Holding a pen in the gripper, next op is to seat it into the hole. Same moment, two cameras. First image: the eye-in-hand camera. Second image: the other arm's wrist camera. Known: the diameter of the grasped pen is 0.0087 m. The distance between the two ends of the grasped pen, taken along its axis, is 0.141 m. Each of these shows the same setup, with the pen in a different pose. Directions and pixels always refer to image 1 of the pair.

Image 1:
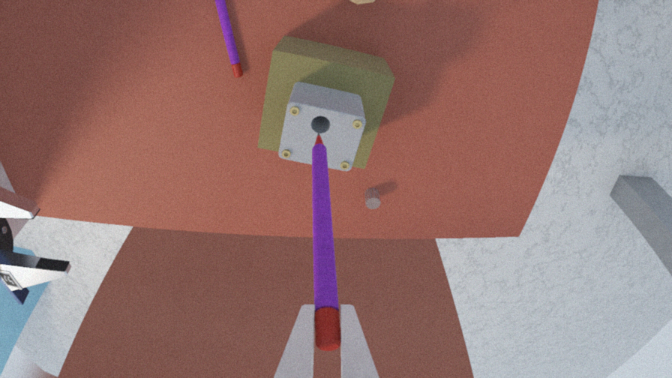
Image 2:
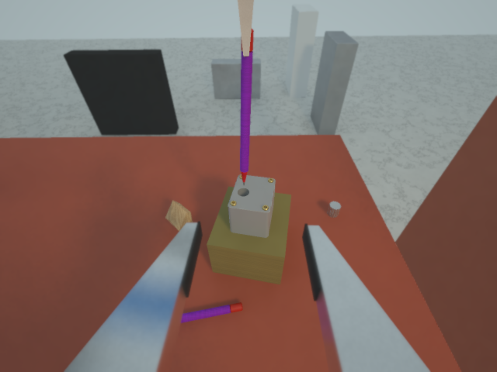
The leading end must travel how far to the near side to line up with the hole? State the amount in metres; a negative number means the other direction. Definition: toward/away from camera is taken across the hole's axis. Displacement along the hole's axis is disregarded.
0.0008

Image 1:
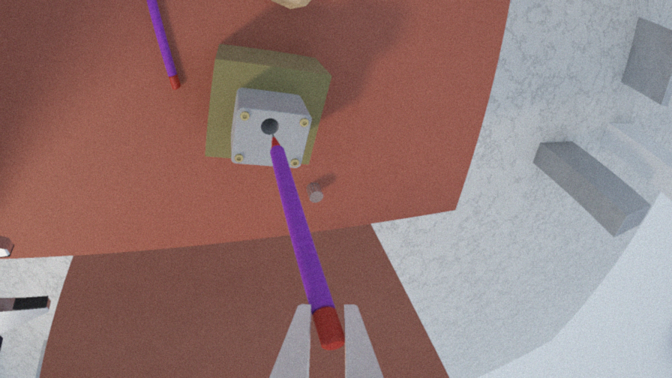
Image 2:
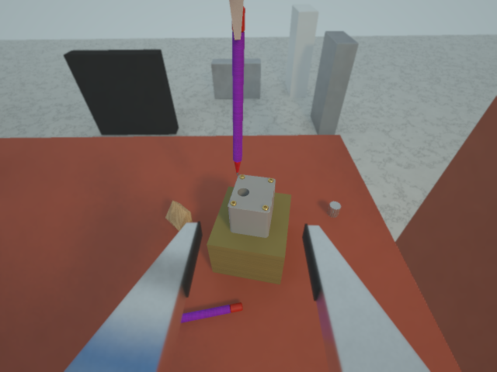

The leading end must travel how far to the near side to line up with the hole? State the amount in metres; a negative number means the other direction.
-0.0055

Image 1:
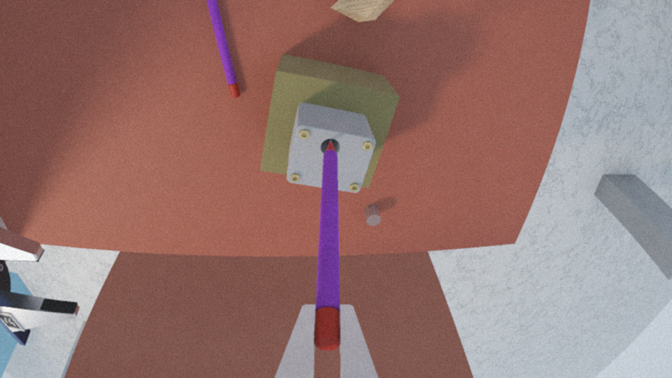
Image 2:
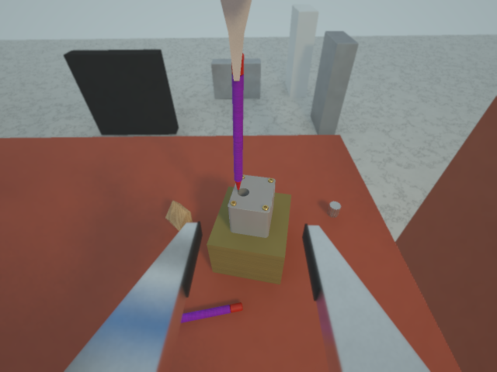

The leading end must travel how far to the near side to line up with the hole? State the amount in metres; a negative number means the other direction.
-0.0054

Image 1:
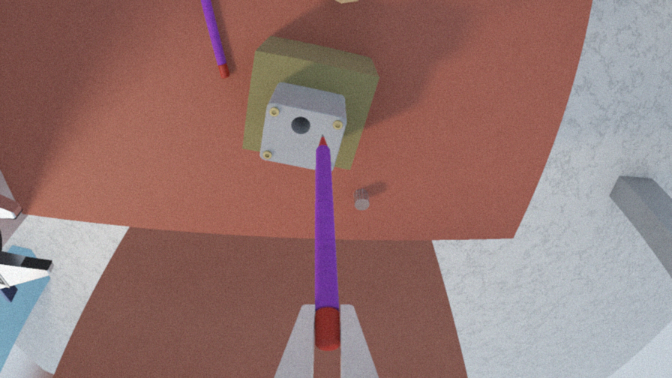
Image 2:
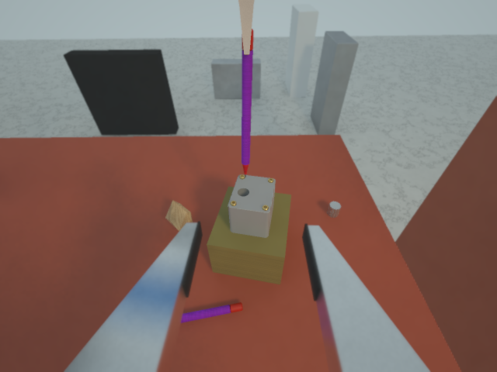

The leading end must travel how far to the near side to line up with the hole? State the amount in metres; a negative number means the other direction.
0.0005

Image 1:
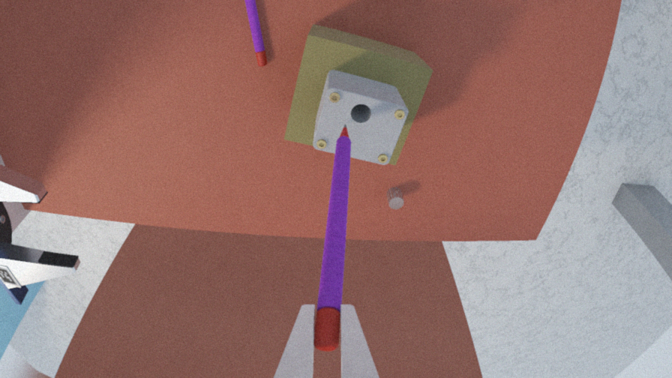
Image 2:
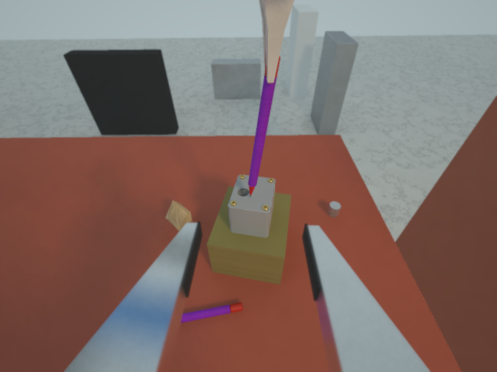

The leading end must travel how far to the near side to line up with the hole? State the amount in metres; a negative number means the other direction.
0.0053

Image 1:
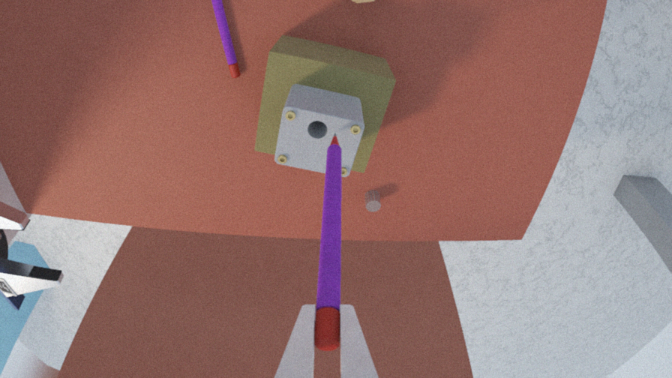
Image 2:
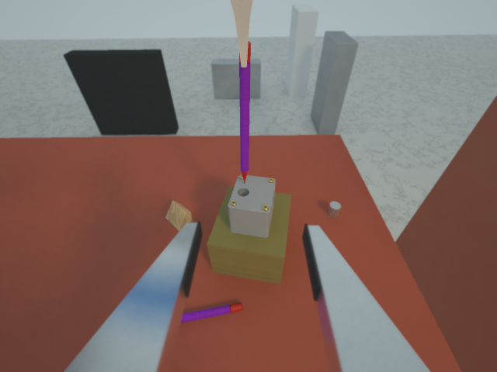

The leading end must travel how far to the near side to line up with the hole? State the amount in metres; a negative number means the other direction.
0.0009
